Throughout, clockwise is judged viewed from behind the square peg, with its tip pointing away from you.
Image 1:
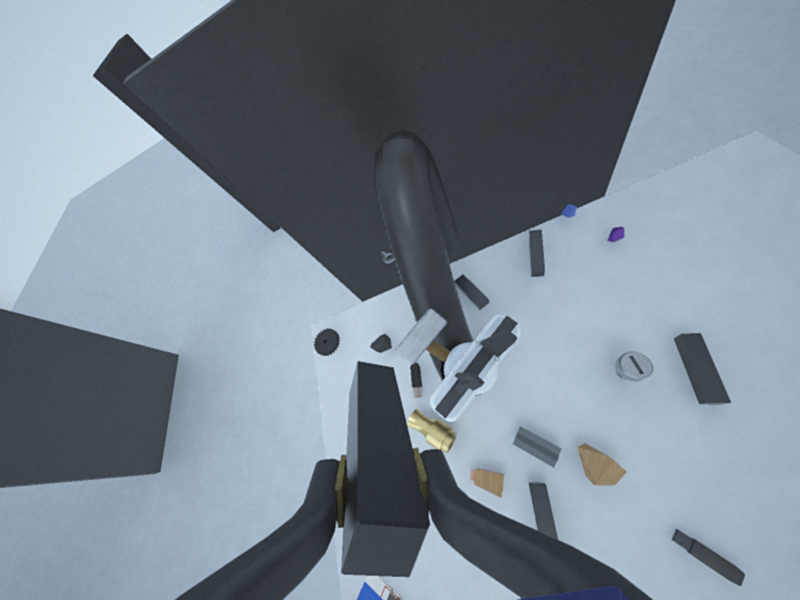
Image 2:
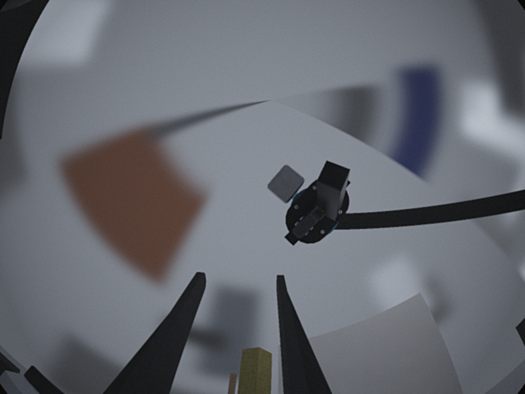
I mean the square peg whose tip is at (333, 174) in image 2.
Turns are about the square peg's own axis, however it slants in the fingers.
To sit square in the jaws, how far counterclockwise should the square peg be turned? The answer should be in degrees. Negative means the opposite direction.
16.7
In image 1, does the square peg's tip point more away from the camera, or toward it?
away
